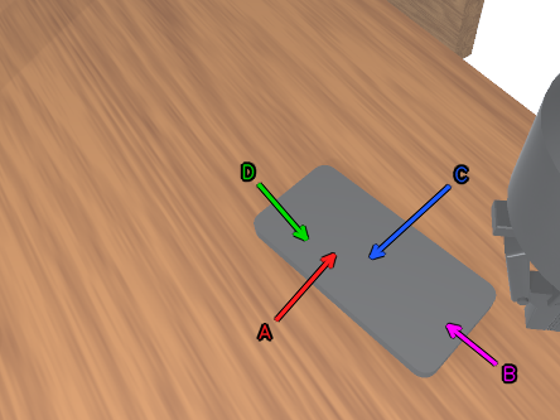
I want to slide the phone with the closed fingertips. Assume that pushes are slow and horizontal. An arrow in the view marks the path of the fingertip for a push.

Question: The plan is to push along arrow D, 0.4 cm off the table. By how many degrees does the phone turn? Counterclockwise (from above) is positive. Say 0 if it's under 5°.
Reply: 8
